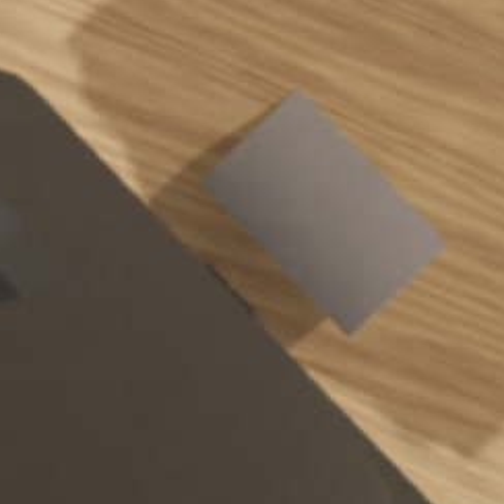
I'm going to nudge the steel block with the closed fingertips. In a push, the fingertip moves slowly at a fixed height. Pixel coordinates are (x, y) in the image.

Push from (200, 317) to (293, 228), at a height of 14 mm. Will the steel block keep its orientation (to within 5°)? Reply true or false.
true
